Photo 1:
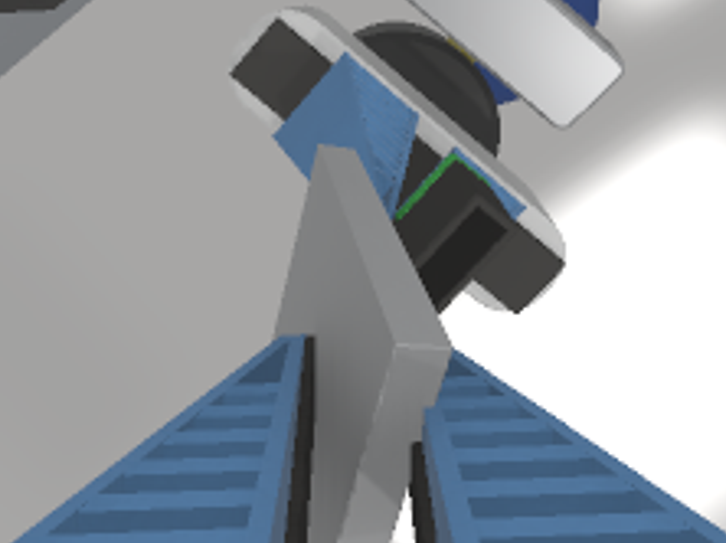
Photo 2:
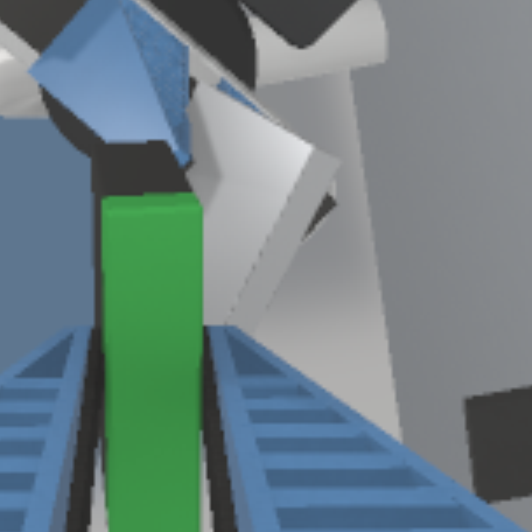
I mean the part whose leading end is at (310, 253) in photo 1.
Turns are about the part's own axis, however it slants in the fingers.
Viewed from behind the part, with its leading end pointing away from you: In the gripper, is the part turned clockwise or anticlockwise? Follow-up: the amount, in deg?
clockwise, 15°
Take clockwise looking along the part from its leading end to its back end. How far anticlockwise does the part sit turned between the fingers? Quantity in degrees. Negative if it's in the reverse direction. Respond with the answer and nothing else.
15
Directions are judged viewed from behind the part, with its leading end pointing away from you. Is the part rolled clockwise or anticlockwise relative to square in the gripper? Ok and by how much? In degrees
clockwise, 15°
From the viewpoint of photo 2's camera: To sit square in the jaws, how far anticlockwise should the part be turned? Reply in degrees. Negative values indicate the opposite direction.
-15
